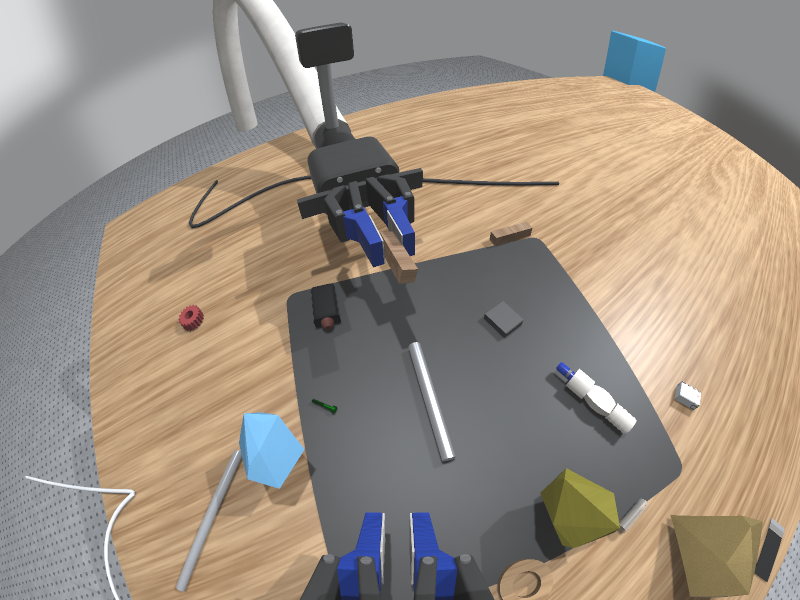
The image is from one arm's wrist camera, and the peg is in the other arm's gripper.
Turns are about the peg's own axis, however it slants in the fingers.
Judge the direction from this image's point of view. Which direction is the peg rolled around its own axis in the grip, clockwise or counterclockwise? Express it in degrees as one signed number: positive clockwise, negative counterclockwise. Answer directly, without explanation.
16.7

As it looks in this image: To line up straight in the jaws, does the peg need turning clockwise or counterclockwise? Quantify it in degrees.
Counterclockwise, 16.7 degrees

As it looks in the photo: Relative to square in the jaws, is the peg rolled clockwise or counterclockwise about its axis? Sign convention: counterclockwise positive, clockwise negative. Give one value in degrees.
-16.7

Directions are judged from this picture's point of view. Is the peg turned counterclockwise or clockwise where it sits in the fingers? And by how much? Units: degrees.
Clockwise, 16.7 degrees
